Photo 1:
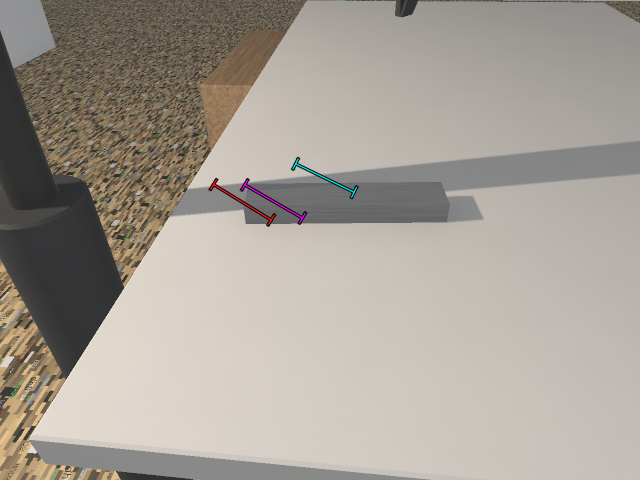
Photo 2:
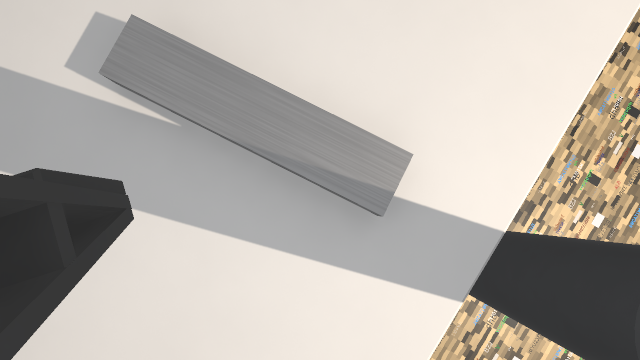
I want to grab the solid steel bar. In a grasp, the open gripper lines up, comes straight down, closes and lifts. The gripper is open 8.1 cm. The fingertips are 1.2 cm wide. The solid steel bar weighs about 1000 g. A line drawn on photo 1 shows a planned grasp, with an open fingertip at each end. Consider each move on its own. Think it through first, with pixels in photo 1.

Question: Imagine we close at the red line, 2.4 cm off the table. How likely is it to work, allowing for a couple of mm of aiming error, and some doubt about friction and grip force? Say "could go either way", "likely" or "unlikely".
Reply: Open fingertips: (213, 184) and (271, 219)
Way in: clear.
Between the pads: nothing. They close 0.5 cm short of it.
Answer: unlikely

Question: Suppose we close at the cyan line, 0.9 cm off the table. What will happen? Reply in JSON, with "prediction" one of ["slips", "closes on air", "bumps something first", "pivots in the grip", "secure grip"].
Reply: Open fingertips: (295, 163) and (354, 192)
Way in: a finger hits the solid steel bar at (355, 183).
Answer: {"prediction": "bumps something first"}
